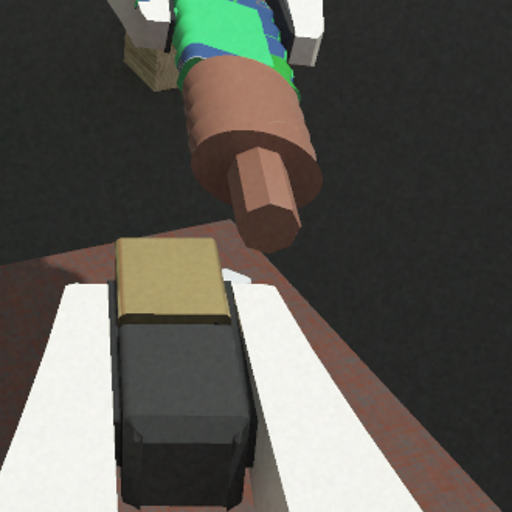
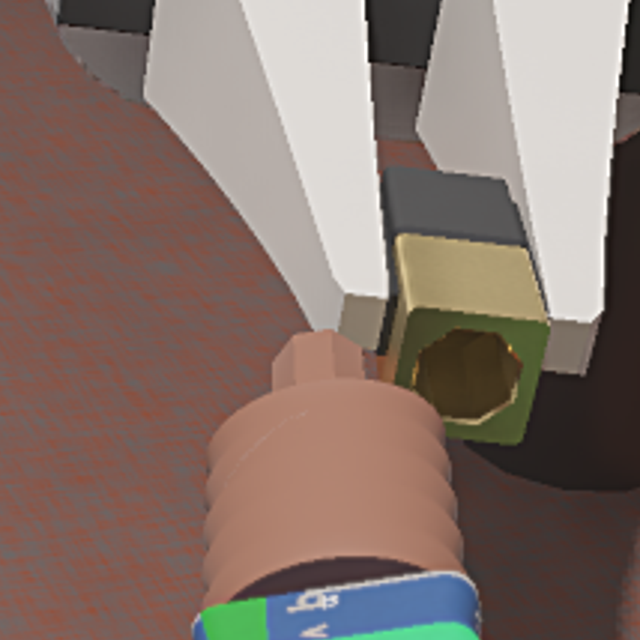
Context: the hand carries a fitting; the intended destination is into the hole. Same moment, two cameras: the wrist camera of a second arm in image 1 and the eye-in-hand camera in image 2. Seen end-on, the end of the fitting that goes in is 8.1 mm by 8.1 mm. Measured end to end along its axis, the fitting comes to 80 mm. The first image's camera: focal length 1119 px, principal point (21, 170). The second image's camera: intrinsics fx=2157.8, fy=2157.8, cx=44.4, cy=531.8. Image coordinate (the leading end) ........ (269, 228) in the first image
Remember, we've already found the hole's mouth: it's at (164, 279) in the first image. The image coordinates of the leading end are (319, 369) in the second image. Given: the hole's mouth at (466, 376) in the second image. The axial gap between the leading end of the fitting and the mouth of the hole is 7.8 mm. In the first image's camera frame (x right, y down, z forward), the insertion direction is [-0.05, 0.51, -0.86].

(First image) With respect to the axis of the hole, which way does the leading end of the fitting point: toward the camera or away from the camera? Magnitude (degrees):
0°
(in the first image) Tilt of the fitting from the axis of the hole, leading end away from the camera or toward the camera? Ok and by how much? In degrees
0°
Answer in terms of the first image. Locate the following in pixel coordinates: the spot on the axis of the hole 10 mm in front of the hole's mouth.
(159, 237)
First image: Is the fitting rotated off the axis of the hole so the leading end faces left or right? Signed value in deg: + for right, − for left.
-1
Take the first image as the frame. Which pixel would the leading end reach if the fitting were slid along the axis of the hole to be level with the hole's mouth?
(277, 261)
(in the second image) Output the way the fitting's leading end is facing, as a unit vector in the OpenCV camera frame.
[0.08, -0.52, 0.85]
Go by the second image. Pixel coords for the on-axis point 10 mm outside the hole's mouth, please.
(477, 429)
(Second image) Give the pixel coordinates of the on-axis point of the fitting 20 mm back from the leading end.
(326, 480)
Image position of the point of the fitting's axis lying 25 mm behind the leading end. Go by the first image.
(249, 139)
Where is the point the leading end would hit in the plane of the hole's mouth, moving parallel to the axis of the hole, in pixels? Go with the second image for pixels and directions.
(315, 330)
